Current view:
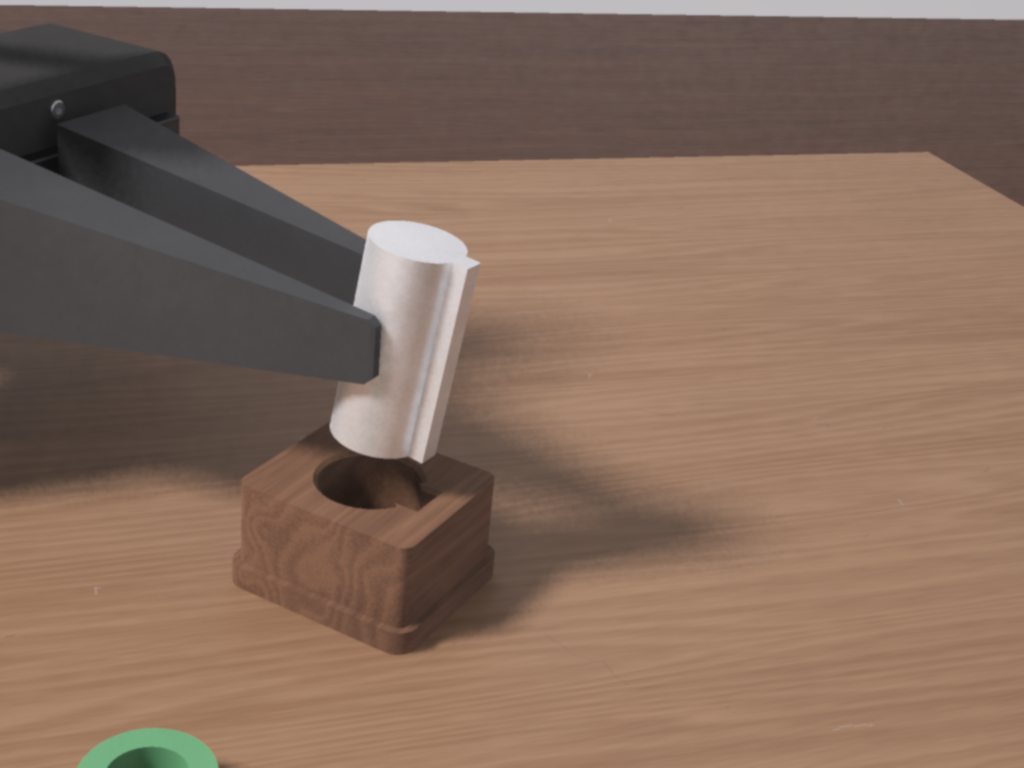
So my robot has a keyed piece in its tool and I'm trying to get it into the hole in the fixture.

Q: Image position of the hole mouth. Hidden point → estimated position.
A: x=370, y=478

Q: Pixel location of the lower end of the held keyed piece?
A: x=376, y=433

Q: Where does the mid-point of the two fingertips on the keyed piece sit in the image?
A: x=408, y=333

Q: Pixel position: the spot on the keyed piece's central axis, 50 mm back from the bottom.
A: x=417, y=242

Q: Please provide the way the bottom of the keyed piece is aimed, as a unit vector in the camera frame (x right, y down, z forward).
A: [-0.22, 0.87, 0.45]

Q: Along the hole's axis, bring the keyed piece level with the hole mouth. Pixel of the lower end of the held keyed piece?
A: x=374, y=479

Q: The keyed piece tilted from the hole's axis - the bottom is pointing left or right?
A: left

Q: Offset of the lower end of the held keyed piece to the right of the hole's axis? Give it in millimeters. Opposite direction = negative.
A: +1.0

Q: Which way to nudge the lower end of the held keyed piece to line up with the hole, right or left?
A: left
